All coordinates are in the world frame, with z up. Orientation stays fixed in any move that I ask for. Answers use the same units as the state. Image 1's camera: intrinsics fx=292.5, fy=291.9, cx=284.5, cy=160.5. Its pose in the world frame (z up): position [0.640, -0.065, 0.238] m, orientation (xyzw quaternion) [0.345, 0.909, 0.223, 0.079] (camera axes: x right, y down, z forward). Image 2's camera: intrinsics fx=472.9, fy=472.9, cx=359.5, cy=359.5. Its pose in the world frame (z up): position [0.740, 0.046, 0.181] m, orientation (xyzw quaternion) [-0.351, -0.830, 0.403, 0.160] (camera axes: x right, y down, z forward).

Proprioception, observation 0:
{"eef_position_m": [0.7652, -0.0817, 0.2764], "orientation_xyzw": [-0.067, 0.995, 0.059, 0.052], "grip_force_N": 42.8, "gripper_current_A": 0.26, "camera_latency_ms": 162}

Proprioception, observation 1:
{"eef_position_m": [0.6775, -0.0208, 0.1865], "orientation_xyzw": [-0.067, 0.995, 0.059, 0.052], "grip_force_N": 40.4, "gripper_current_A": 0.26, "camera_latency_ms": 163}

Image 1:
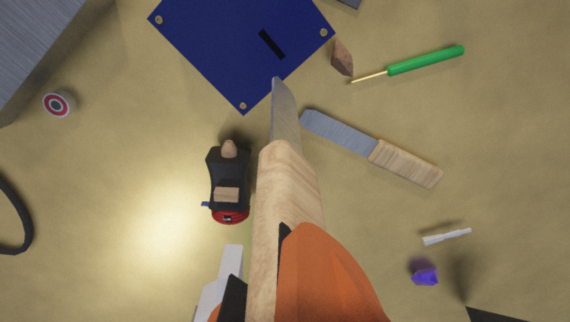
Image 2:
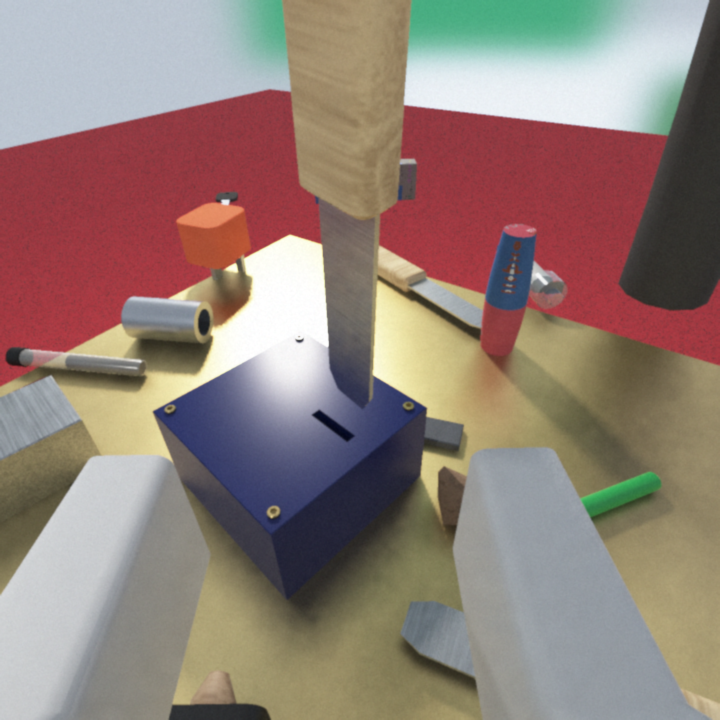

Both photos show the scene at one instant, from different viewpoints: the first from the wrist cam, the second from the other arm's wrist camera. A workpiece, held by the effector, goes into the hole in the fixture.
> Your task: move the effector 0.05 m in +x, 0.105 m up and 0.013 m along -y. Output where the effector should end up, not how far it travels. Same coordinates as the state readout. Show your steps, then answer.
Now at [0.6775, -0.0208, 0.1865]
Move by [0.0500, -0.0130, 0.1050]
x: 0.6775 + 0.0500 = 0.7275
y: -0.0208 - 0.0130 = -0.0338
z: 0.1865 + 0.1050 = 0.2915
So: [0.7275, -0.0338, 0.2915]

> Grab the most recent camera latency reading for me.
163 ms

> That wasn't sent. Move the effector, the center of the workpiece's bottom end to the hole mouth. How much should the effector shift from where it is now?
[-0.0061, -0.0176, -0.0301]

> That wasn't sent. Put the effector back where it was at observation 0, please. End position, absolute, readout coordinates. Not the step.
[0.7652, -0.0817, 0.2764]
